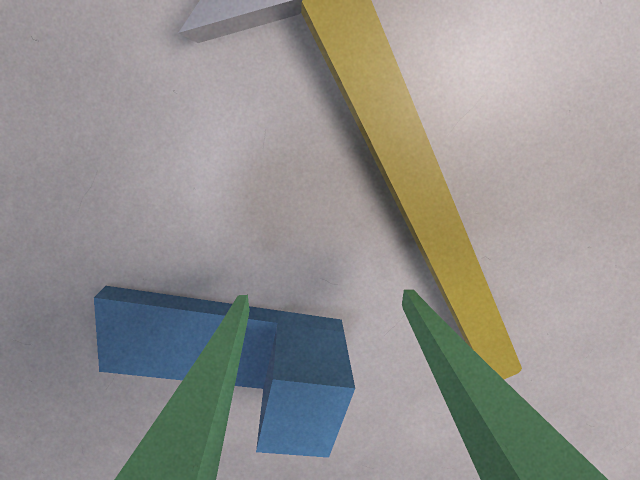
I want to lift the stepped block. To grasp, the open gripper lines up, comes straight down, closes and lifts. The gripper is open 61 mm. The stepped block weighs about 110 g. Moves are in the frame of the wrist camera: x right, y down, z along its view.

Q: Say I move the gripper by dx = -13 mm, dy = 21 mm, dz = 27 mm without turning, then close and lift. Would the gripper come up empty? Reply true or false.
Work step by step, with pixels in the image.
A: Open fingertips: [233, 334] and [360, 329]
Their height above the table: 21 mm
Way in: clear.
The fingers overlap it by 24 mm from their tips.
They only catch its edge, so the first finger pushes it aside.
Answer: true

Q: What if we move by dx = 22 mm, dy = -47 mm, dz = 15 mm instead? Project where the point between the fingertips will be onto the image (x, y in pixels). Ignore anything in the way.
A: [376, 187]

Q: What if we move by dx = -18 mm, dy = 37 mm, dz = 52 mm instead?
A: [292, 348]

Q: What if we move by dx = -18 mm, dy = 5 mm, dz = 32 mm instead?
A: [289, 298]

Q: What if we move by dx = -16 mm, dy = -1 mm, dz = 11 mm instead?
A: [288, 292]

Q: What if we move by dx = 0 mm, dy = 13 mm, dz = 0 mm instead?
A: [326, 332]
